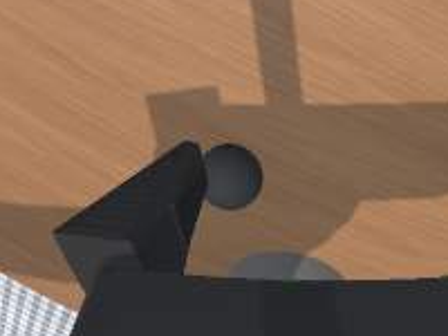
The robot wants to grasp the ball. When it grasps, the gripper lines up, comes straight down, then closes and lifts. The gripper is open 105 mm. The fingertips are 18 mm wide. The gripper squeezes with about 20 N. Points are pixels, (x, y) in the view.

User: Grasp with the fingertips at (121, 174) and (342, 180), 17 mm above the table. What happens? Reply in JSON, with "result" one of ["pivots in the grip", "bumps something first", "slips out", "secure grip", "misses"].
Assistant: {"result": "secure grip"}
